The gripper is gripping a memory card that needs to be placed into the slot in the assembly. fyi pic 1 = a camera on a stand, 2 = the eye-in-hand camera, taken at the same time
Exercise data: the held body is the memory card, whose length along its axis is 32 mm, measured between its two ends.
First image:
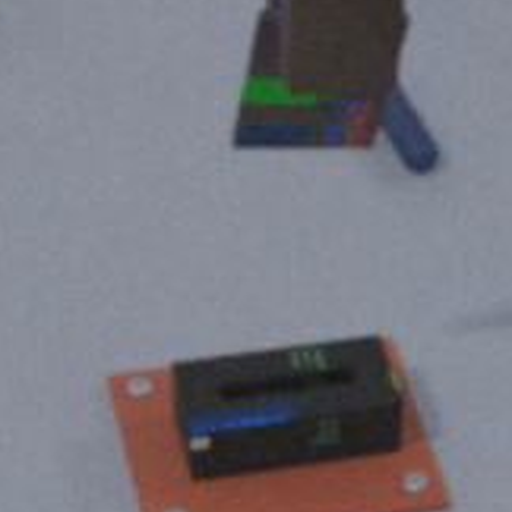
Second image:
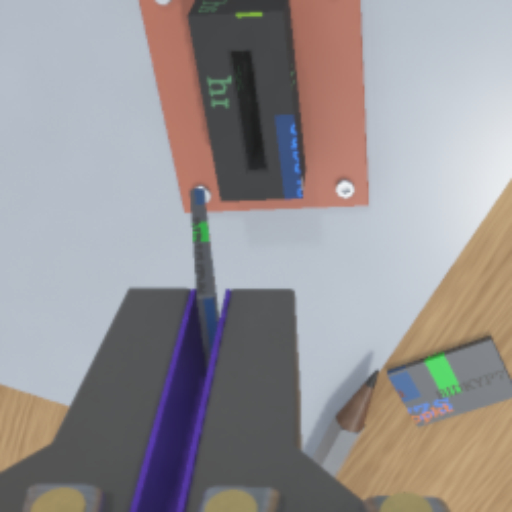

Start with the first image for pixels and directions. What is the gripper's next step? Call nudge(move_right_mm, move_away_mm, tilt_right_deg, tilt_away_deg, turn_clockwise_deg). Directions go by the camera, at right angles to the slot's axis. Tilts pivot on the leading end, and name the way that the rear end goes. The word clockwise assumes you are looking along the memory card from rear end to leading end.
nudge(-1.7, -0.7, -8, 10, -3)
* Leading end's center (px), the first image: (302, 144)
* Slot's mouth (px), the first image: (287, 382)
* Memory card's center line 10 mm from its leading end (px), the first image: (312, 105)
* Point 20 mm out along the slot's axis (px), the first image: (289, 305)
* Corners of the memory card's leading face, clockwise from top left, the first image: (231, 139), (370, 139), (372, 149), (232, 149)
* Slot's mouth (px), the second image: (249, 114)
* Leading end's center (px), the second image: (205, 261)
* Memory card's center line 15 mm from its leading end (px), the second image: (210, 311)
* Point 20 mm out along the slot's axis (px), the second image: (237, 159)
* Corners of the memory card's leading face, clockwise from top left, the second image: (189, 188), (203, 187), (220, 326), (207, 328)
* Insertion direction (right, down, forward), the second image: [0.02, -0.66, 0.75]
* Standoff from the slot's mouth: 57 mm
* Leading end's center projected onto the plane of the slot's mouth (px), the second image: (246, 106)
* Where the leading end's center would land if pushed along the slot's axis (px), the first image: (296, 380)
